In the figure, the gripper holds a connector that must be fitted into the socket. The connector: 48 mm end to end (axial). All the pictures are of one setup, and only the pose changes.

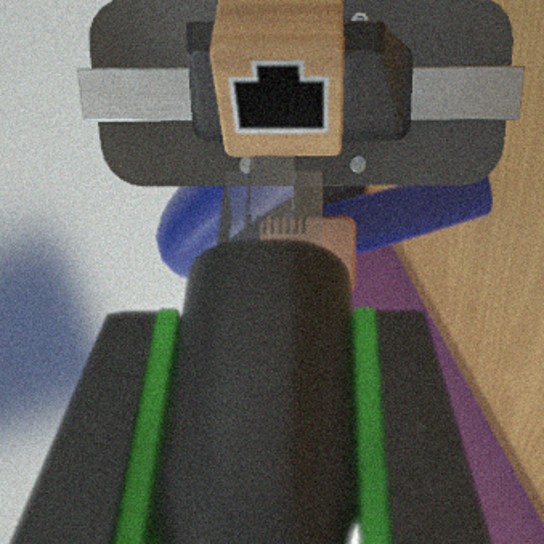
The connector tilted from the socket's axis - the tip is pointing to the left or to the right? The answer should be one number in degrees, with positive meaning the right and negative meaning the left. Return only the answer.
0

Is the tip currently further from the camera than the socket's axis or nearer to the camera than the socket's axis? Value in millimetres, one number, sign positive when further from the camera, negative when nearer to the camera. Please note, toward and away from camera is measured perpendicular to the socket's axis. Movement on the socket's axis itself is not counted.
0.0

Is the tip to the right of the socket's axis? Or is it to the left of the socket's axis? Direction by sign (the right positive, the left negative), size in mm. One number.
0.0

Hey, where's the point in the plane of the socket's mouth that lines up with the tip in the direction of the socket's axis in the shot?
[280, 105]

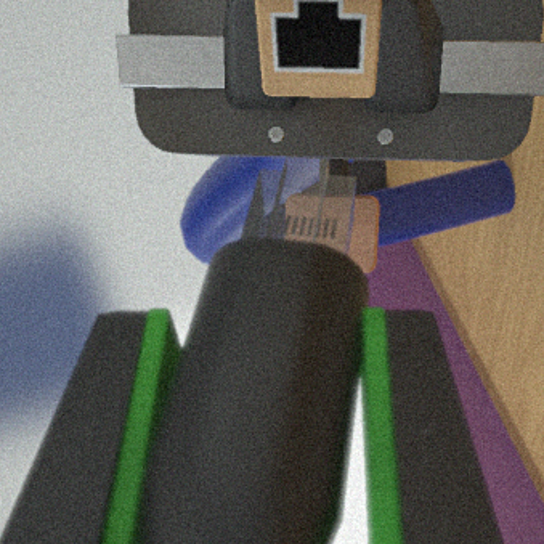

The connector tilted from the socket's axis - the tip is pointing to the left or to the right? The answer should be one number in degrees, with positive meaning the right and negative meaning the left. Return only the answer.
5

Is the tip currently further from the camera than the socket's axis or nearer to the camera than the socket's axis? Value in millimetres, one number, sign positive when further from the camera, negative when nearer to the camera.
3.1

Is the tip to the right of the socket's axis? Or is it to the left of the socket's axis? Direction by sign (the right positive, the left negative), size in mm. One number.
0.2

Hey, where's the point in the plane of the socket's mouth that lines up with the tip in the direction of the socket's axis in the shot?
[318, 64]
